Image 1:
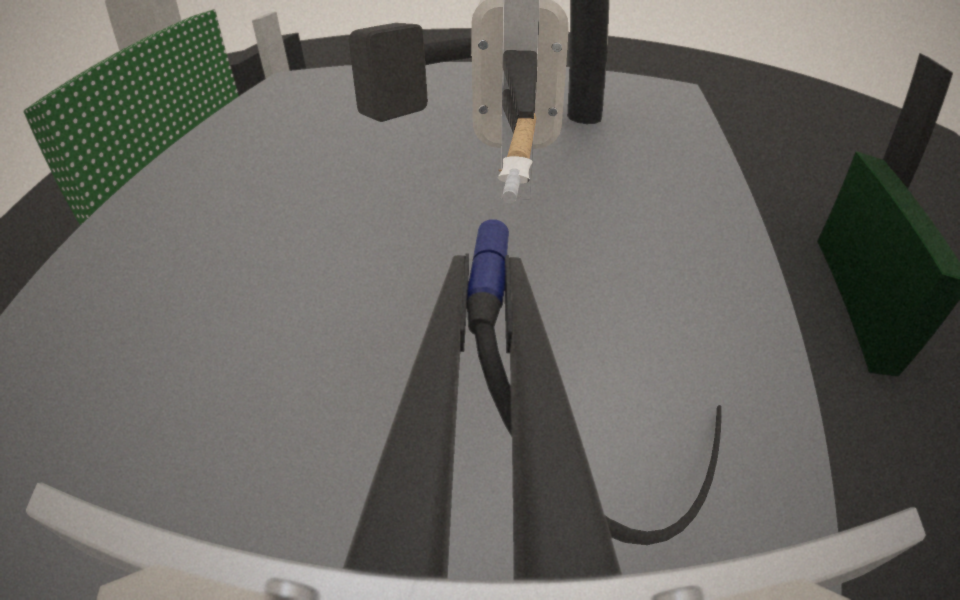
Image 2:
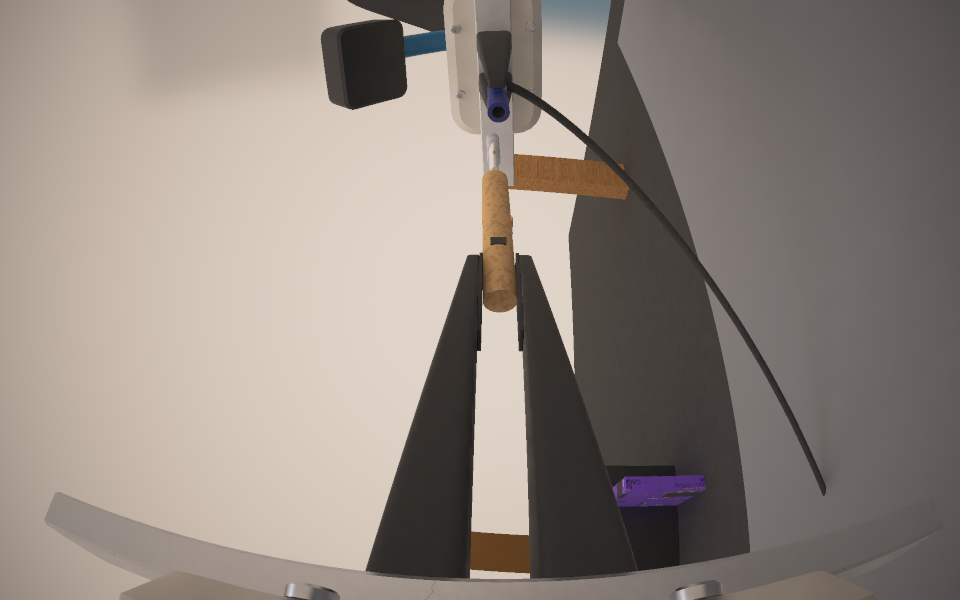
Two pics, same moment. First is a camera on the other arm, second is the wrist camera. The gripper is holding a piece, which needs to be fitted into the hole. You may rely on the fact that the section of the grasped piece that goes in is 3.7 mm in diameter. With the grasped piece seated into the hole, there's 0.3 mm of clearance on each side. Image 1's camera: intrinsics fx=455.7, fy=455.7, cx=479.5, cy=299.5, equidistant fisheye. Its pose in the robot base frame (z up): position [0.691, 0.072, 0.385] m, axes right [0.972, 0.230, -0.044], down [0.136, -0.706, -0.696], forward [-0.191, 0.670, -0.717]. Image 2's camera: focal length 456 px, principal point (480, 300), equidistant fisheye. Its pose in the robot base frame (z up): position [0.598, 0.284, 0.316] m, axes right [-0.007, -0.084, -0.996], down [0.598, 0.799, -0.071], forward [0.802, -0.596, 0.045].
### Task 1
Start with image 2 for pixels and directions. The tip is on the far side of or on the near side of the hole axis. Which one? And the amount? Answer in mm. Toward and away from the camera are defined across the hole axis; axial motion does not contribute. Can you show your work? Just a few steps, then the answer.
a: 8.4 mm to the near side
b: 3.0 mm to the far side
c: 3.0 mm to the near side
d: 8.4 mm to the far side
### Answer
Image 2: tip at (492, 138), hole at (498, 112)
Image 1: tip at (509, 197), hole at (493, 232)
Let g be the gap along the axis, d the offset away from image 2's camera, and s the offset to the right in image 2
s ≈ -2.2 mm
In image 2 it looks 7.7 mm out along the axis: 0.37 g + 0.93 d + 0.02 s = 7.7
In image 1 it looks 9.4 mm out along the axis: 0.56 g + 0.04 d - 0.83 s = 9.4
Solving: g = 13.3 mm, d = 3.0 mm
So: b
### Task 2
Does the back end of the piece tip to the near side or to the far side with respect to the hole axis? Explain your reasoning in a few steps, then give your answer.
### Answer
Tip at (492, 138)
50 mm back along its center line: (498, 250)
If it were straight, that would be at (495, 238)
The difference has a component of 12.1 px to the far side
At about 3.68 px/mm, that's 12.1 / 3.68 = 3.3 mm
Its back end leans asin(3.3 / 50) = 4° that way, so its tip points to the near side
So: far side
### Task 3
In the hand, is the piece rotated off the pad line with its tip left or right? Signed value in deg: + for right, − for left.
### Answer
-1
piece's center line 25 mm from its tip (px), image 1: (518, 158)
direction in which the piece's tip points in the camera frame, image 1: [-0.16, 0.65, -0.74]
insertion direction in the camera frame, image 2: [0.01, -0.71, 0.70]
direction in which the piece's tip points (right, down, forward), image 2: [0.00, -0.76, 0.66]
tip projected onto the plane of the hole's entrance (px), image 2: (492, 121)
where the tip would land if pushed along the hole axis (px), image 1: (506, 225)
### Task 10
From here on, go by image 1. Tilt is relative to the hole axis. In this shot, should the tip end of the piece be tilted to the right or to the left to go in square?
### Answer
It should be tilted to the right.
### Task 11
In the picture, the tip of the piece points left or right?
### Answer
left
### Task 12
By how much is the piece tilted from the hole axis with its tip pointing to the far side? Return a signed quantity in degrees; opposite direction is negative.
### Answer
0
